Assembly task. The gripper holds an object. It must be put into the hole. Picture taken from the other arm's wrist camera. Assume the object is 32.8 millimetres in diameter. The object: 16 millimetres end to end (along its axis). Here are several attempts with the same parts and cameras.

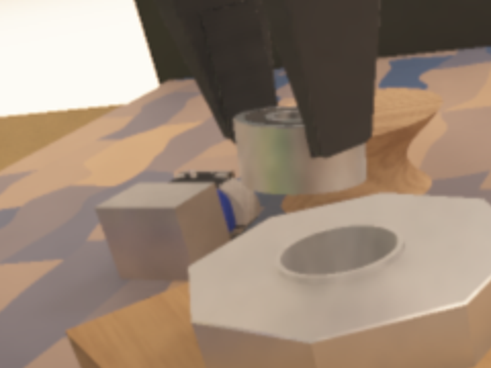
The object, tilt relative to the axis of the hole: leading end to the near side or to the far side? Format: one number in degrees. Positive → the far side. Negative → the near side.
-3
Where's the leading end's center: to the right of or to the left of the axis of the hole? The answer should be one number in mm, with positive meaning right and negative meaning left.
-5
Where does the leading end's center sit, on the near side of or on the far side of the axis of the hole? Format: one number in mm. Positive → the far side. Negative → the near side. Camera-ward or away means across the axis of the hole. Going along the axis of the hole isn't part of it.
-3
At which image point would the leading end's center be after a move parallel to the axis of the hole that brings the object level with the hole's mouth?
(321, 256)

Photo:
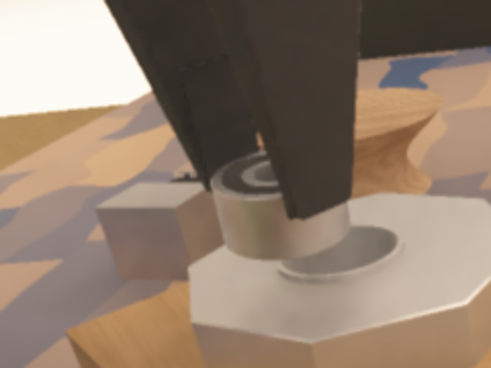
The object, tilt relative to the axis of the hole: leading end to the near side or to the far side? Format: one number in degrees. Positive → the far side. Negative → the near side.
5
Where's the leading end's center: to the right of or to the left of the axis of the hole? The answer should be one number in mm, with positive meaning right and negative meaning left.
-12
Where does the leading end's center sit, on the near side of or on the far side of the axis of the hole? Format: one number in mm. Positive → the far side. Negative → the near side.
-11
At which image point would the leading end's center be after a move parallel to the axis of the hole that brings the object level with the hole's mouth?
(298, 272)

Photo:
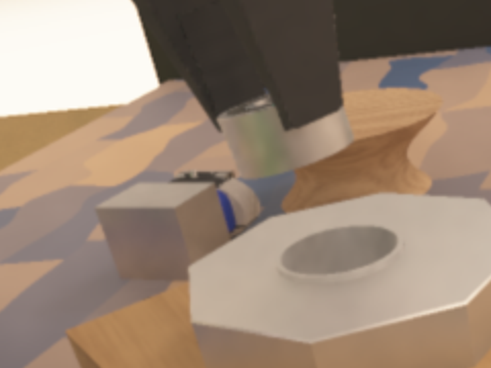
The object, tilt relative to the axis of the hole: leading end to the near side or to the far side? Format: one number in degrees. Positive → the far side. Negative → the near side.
-5
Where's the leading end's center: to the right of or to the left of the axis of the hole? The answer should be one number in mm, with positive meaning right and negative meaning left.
-6
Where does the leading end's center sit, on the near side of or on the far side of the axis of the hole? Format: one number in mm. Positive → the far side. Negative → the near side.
9
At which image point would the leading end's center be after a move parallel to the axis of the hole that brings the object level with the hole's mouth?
(316, 241)

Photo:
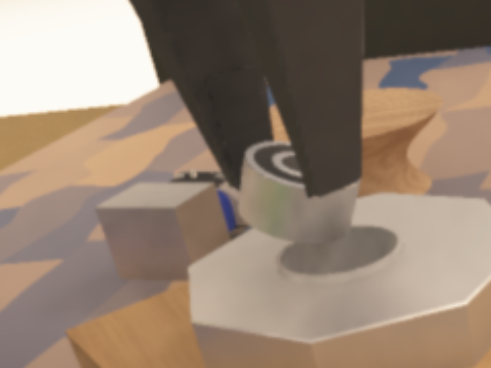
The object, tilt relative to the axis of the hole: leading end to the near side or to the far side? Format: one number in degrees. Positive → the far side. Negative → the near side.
8
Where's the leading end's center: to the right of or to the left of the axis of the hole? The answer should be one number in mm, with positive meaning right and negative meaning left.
-10
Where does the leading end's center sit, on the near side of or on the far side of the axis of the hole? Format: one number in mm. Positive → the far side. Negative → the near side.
16
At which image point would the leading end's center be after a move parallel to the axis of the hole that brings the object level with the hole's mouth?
(300, 235)

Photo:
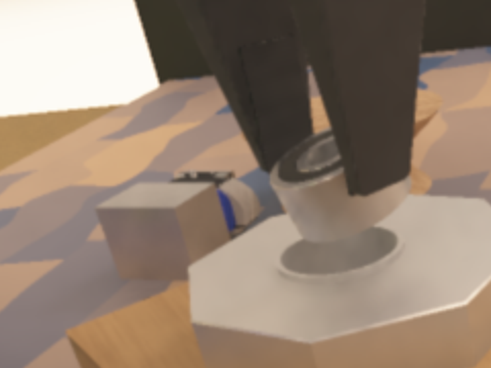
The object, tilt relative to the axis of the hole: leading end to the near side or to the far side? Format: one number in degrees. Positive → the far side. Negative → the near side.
6
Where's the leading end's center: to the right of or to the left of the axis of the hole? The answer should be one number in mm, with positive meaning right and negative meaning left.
6
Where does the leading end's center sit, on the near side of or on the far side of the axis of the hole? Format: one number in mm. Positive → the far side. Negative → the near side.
-8
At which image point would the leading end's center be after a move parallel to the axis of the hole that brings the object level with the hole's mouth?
(364, 255)

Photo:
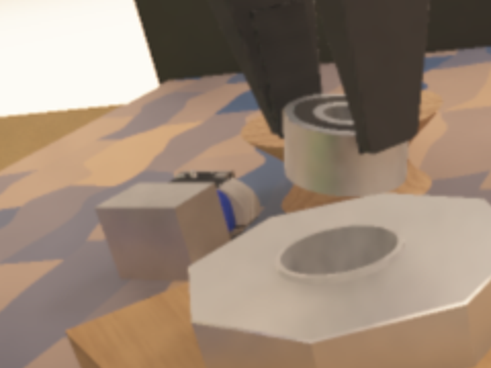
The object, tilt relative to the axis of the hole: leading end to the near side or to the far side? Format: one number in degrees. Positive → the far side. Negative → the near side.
6
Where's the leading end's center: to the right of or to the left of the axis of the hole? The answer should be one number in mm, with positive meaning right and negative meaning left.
6
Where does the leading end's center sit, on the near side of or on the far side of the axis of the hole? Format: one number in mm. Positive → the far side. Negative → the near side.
3
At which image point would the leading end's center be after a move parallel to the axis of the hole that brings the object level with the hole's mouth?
(359, 241)

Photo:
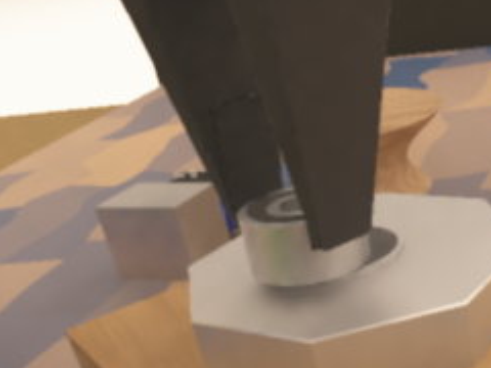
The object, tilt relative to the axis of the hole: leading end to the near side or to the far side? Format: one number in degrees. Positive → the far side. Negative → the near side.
-1
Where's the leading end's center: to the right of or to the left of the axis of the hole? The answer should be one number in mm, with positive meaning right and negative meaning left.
-8
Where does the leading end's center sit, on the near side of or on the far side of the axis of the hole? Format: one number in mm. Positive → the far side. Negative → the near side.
-6
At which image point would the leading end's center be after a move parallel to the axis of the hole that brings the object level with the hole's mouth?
(311, 262)
